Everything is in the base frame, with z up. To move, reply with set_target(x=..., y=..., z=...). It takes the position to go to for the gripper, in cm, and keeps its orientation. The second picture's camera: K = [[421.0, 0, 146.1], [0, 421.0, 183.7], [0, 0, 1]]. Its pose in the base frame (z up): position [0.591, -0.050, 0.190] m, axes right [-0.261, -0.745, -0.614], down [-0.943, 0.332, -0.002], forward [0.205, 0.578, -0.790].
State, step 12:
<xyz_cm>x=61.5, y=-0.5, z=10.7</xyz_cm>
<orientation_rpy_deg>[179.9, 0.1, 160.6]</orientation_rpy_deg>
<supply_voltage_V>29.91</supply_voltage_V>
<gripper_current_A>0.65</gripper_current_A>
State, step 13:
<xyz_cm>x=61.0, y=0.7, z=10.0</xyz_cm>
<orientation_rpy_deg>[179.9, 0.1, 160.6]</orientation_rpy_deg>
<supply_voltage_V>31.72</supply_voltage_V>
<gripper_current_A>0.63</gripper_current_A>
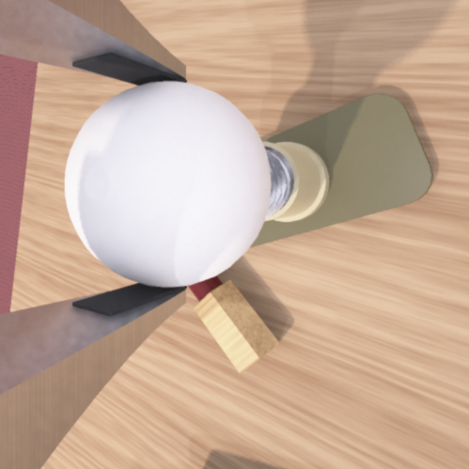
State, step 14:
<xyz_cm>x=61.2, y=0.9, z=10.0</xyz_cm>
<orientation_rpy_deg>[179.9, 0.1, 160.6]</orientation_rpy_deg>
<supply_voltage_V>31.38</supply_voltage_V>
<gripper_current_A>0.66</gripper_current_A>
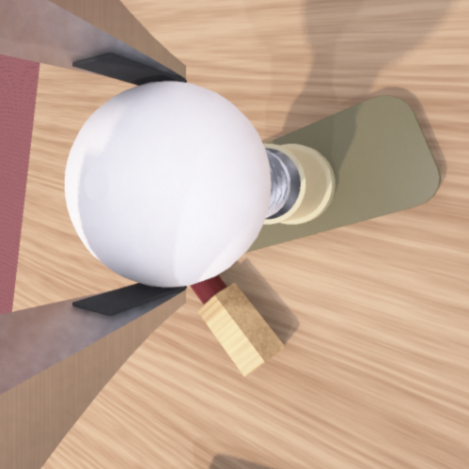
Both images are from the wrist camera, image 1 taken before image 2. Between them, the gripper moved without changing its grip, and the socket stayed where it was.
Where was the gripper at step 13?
x=61.0, y=0.7, z=10.0

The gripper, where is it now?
x=61.2, y=0.9, z=10.0

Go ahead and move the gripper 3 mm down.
set_target(x=61.2, y=0.9, z=9.7)

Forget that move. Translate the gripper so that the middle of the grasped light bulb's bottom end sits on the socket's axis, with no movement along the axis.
set_target(x=61.2, y=0.9, z=10.0)
